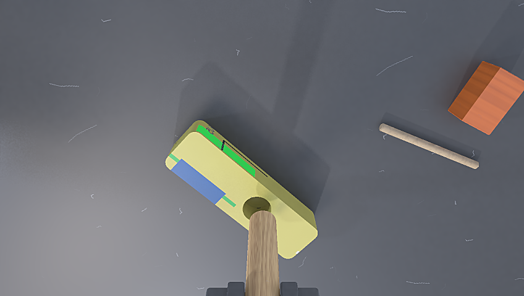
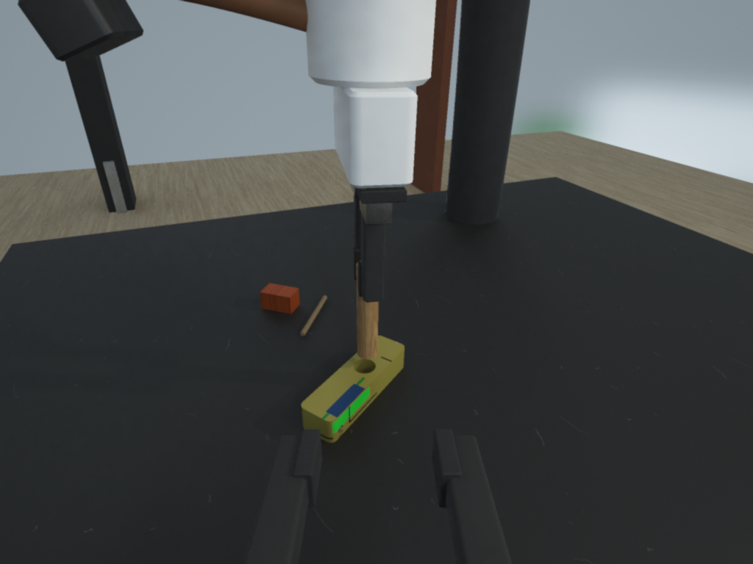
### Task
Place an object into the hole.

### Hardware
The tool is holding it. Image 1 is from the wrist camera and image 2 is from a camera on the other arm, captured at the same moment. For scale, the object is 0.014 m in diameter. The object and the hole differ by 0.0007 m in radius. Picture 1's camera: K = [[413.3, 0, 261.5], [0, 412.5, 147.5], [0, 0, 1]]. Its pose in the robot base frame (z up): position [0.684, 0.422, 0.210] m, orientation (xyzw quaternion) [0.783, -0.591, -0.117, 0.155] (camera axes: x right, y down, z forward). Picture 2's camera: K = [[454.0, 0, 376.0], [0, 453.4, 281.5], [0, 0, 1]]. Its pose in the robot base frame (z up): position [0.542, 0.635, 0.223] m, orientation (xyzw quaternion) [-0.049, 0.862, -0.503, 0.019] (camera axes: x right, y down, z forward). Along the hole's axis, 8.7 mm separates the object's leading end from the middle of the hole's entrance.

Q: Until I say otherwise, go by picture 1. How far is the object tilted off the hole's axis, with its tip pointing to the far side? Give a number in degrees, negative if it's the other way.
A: 0.2
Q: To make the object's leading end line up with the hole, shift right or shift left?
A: Left
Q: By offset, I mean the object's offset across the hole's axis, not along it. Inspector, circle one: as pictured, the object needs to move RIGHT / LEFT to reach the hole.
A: Left
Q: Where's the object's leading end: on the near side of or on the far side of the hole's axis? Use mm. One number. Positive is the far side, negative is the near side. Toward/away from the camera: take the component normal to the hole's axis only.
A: 2.4
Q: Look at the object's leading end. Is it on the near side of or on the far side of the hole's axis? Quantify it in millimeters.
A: Far side, 2.4 mm
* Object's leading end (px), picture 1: [262, 222]
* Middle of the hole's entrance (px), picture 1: [256, 209]
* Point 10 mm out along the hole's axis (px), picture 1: [256, 219]
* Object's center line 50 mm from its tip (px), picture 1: [262, 289]
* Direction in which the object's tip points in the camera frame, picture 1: [0.00, -0.38, 0.93]
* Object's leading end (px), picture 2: [367, 352]
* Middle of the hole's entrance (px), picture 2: [364, 366]
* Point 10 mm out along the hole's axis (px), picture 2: [364, 354]
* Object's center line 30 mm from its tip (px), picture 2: [367, 316]
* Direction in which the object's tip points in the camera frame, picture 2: [-0.01, 0.87, 0.50]
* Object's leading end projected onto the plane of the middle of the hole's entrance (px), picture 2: [367, 362]
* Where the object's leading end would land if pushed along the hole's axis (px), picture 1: [262, 213]
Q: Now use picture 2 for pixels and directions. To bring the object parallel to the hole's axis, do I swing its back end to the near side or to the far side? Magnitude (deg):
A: Far side, 0.2°
